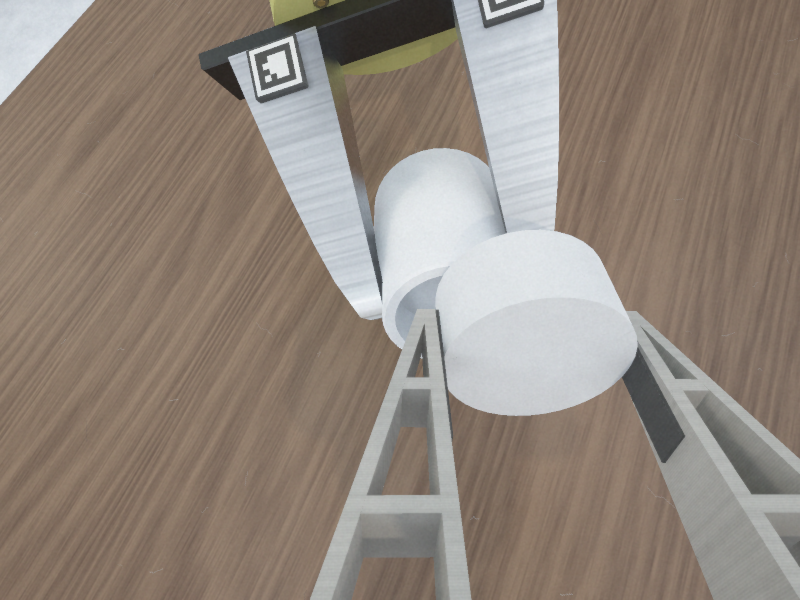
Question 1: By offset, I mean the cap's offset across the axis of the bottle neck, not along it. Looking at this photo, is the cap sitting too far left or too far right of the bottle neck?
It's sitting too far right.
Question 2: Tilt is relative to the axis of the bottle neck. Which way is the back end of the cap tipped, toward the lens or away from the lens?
Away from the lens
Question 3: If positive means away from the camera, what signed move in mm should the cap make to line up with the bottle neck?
+5 mm
